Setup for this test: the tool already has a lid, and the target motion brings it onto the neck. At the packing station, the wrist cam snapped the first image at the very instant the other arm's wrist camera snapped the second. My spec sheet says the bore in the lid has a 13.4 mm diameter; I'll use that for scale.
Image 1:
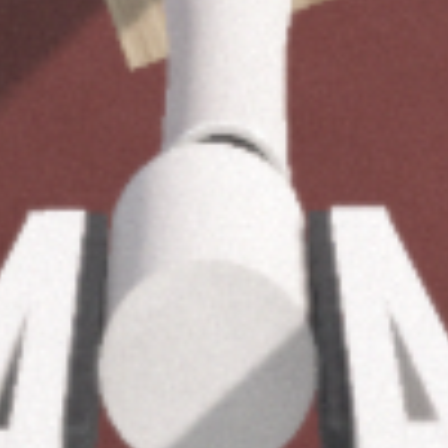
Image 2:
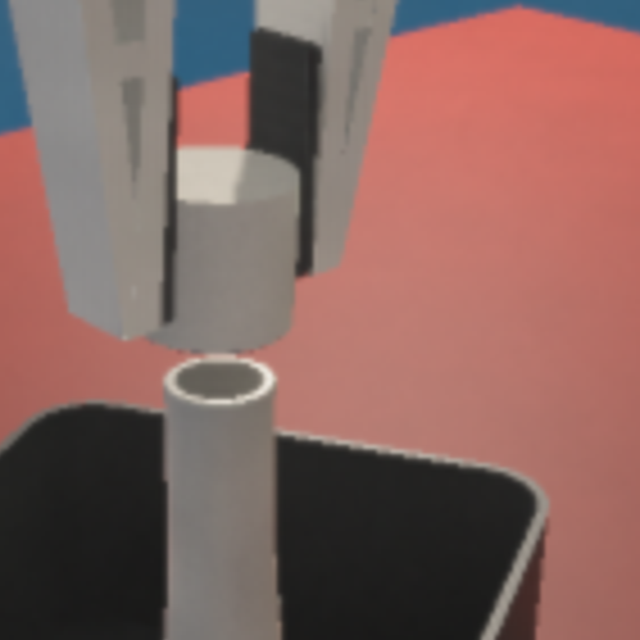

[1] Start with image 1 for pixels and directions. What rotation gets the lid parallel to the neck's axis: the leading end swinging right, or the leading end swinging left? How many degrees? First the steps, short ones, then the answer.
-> Leading end at [207, 238]
10 mm back along its center line: [207, 312]
If it were straight, that would be at [205, 308]
The difference has a component of 2.8 px right
At about 11.87 px/mm, that's 2.8 / 11.87 = 0.2 mm
Its back end leans asin(0.2 / 10) = 1° that way, so its leading end points left
=> 1° right

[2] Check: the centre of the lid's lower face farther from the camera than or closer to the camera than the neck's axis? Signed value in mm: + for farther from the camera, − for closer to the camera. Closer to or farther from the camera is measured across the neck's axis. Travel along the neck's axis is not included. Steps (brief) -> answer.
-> Image 1: leading end at [207, 238], neck at [223, 188]
Image 2: leading end at [211, 320], neck at [219, 379]
Let g be the gap along the axis, d the offset away from image 1's camera, and s the offset to the right in image 1
s ≈ -1.4 mm
In image 1 it looks 3.9 mm out along the axis: 0.48 g + 0.88 d + 0.01 s = 3.9
In image 2 it looks 6.3 mm out along the axis: 0.9 g - 0.33 d + 0.28 s = 6.3
Solving: g = 7.6 mm, d = 0.3 mm
=> 0.3

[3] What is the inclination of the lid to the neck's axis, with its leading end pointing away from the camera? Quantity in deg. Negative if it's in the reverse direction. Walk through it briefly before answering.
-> If it were straight, the lid would be seen about 30° from end-on
It's seen about 32° from end-on
Its back end leans 32 - 30 = 2° farther from the camera, so its leading end points closer to the camera
=> -2
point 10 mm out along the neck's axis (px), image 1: [222, 251]
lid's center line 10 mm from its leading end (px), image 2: [213, 233]
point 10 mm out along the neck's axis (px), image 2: [218, 295]
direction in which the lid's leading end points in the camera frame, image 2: [-0.03, 0.92, 0.38]
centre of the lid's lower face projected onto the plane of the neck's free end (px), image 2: [212, 383]
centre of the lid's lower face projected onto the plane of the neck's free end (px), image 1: [209, 191]

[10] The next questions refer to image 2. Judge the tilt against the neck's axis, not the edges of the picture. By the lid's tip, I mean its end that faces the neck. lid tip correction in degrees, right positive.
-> 2
